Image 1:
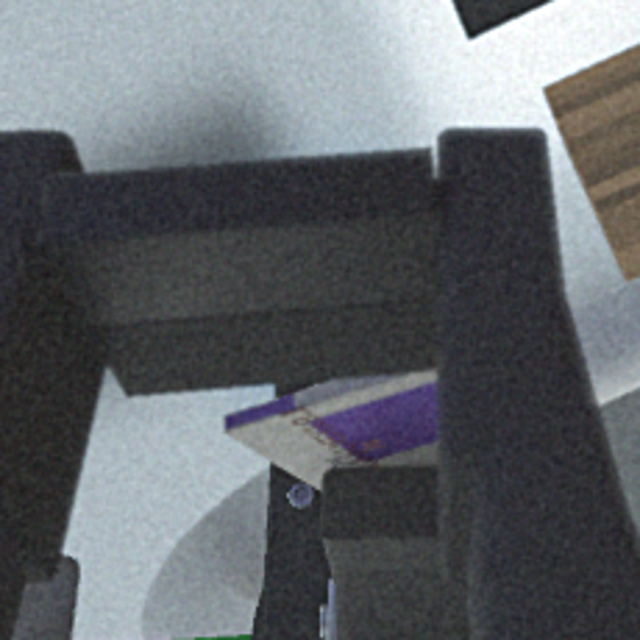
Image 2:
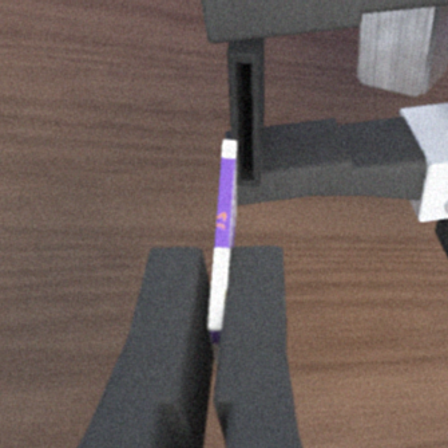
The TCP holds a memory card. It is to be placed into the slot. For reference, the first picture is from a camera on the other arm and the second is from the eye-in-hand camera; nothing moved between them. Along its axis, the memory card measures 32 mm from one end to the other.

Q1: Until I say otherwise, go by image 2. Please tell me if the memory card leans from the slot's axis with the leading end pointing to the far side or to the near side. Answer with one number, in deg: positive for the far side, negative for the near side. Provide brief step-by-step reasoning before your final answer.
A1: Leading end at (230, 181)
30 mm back along its center line: (219, 337)
If it were straight, that would be at (214, 304)
The difference has a component of 42.8 px to the far side
At about 3.92 px/mm, that's 42.8 / 3.92 = 10.9 mm
Its tail end leans asin(10.9 / 30) = 21° that way, so its leading end points to the near side
Final answer: -21
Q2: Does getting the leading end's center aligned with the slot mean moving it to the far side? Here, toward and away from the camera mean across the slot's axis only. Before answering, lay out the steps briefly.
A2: Image 2: leading end at (230, 181), slot at (245, 128)
Image 1: leading end at (323, 391), slot at (281, 356)
Let g be the gap along the axis, d the offset away from image 2's camera, and s the offset to the right in image 2
s ≈ -1.6 mm
In image 2 it looks 9.5 mm out along the axis: 0.51 g + 0.86 d + 0.01 s = 9.5
In image 1 it looks 3.3 mm across the axis (right is positive): 1.0 d - 0.06 s = 3.3
Solving: g = 13.3 mm, d = 3.2 mm
Final answer: no
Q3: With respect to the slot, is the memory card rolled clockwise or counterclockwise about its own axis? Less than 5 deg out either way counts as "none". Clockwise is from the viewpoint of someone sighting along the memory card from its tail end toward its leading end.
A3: none
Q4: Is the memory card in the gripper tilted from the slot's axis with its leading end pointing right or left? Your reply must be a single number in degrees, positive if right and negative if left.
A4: -2
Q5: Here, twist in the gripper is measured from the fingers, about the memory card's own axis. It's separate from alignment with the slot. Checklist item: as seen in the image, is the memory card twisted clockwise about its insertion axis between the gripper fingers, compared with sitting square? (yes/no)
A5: Yes
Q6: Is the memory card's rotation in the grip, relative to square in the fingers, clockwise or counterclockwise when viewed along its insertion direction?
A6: Clockwise
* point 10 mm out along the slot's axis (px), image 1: (292, 400)
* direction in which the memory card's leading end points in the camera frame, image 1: [-0.36, -0.45, -0.82]
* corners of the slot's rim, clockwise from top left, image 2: (235, 62), (252, 63), (253, 181), (239, 180)
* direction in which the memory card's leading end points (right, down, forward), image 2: [0.02, -0.96, 0.29]
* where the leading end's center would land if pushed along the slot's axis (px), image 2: (235, 141)
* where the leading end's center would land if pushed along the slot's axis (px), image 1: (312, 334)
